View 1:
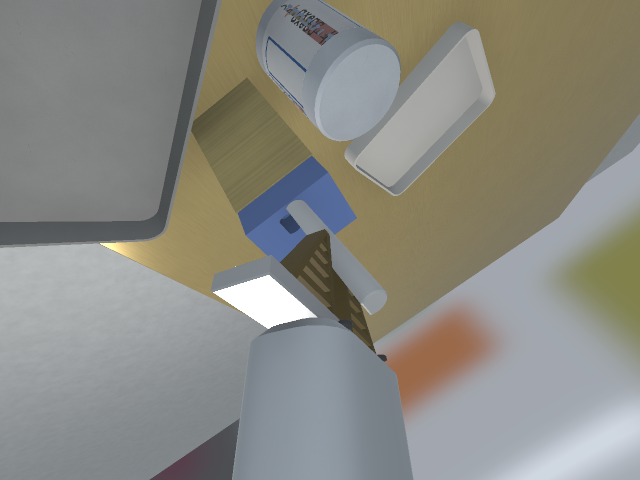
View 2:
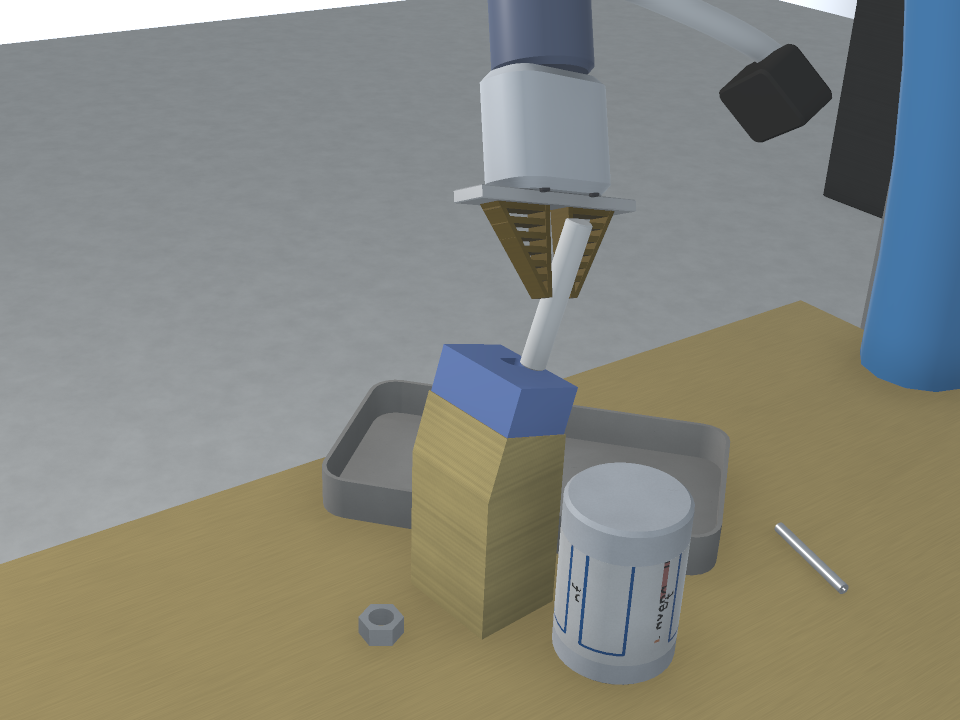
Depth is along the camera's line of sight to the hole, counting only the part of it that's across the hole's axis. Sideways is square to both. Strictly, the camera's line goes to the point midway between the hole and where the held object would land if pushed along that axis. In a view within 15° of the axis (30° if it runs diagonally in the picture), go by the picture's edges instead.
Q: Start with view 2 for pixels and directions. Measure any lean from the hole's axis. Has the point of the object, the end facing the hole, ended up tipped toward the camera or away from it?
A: Away from it
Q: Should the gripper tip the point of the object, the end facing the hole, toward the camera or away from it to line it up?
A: Toward the camera
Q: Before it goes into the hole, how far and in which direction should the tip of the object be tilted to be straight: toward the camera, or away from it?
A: 4° toward the camera
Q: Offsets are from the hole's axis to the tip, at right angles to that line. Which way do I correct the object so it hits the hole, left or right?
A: left
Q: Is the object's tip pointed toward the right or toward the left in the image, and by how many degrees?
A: Toward the left, 2°
